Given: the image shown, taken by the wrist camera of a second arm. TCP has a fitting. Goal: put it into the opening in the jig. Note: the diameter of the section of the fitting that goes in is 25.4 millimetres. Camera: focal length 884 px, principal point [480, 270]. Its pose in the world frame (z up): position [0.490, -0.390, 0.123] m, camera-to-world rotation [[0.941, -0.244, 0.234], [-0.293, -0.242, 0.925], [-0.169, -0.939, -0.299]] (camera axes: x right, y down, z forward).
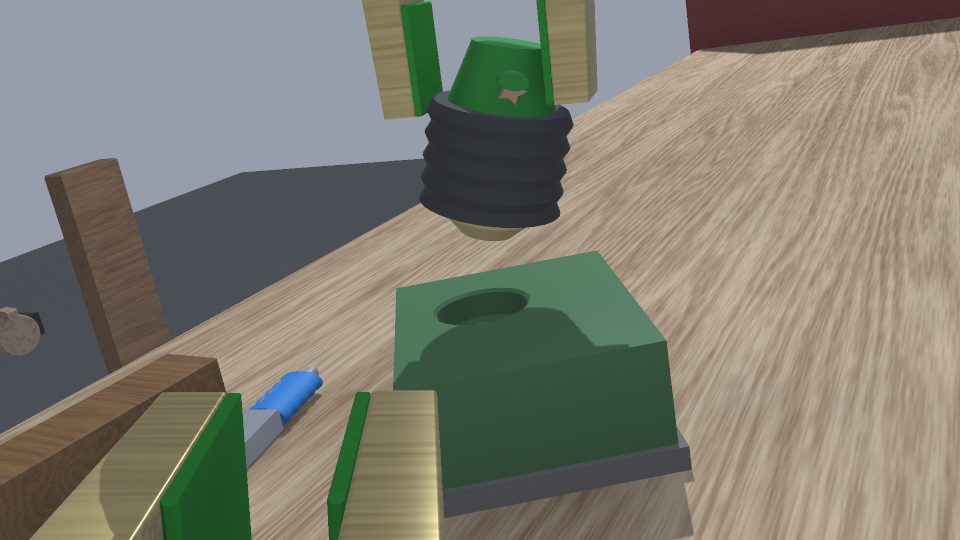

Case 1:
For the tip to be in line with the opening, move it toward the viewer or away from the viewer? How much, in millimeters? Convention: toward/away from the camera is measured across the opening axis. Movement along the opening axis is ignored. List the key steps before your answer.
Tip at [486, 231], opening at [481, 305]
Gap along the axis ≈ 22.5 mm
Pushed straight in, it lands at [499, 304]
Its miss has a component of 2.6 px toward the viewer
Scale that way ≈ 1.15 px/mm
Offset = 2.6 / 1.15 = 2.3 mm
So: away, 2.3 mm
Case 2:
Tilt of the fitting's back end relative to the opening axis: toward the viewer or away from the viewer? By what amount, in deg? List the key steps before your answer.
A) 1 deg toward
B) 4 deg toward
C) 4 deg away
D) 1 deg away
If it were straight, the fitting would be seen about 75° from end-on
It's seen about 71° from end-on
Its back end leans 75 - 71 = 4° toward the viewer, so its tip points away from the viewer
So: B
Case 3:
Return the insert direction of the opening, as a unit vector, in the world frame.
[0.00, 0.00, -1.00]
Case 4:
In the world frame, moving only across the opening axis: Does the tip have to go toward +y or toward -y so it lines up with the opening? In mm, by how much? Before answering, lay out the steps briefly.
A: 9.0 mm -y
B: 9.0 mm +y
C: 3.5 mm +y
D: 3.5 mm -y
Move to the right ≈ -5.2 mm, along [0.97, -0.25, 0.00]
Move away from the viewer ≈ 2.3 mm, along [0.25, 0.97, 0.00]
y: -5.2 × -0.25 + 2.3 × 0.97 = 3.5 mm
So: C
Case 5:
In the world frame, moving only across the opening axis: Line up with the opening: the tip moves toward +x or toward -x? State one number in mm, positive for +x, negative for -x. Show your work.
Move to the right ≈ -5.2 mm, along [0.97, -0.25, 0.00]
Move away from the viewer ≈ 2.3 mm, along [0.25, 0.97, 0.00]
x: -5.2 × 0.97 + 2.3 × 0.25 = -4.5 mm
So: -4.5
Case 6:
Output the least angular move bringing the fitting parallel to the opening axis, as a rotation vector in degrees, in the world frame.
[-9, -14, 0]
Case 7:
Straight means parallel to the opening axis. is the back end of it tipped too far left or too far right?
right
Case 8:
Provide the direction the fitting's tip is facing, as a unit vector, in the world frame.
[-0.24, 0.15, -0.96]
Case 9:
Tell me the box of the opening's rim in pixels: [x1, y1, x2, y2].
[436, 289, 526, 323]
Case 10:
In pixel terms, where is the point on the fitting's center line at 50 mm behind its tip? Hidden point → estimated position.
[507, 54]
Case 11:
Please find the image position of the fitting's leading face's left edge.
[460, 229]
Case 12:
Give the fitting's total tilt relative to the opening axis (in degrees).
16 deg
